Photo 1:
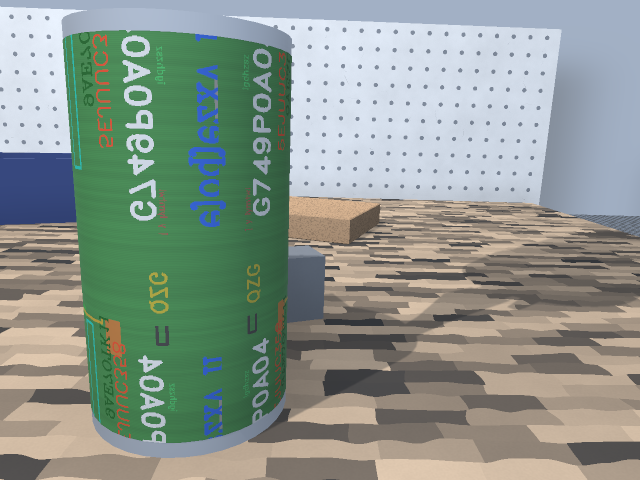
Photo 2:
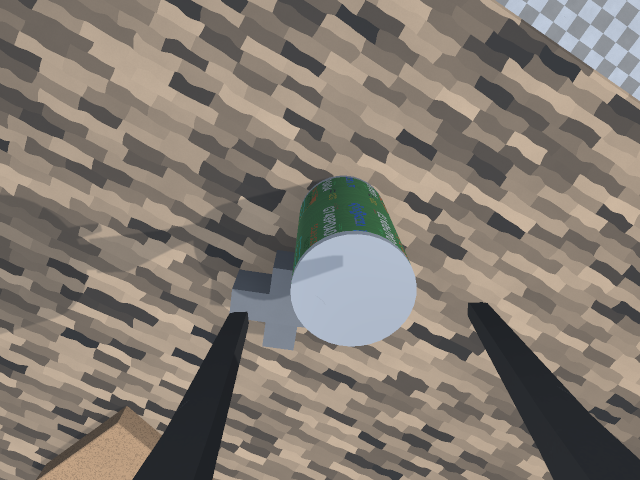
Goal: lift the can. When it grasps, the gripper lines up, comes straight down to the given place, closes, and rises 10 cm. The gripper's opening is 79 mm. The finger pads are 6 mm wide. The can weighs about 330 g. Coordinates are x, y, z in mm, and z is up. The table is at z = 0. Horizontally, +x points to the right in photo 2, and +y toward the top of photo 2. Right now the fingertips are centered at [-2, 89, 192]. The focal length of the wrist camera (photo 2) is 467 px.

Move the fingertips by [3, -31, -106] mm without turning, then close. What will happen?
It's held firmly, and lifts cleanly.
